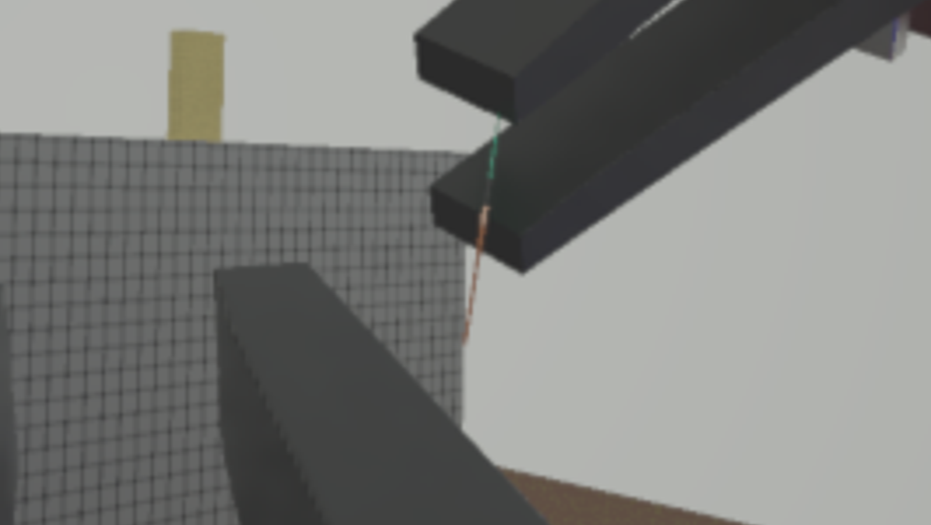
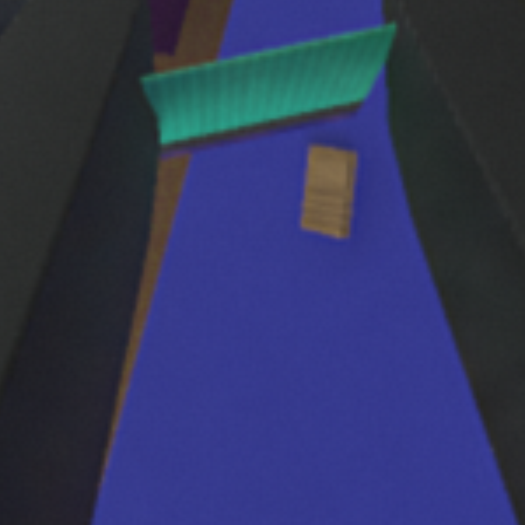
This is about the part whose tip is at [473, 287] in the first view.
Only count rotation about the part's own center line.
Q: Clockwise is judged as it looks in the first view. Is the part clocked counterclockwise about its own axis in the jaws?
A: no
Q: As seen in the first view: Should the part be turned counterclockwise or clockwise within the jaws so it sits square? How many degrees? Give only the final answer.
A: counterclockwise, 9 deg
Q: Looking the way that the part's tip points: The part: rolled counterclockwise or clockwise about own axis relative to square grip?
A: counterclockwise
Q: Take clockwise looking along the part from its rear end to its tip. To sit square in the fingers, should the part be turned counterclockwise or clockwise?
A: clockwise
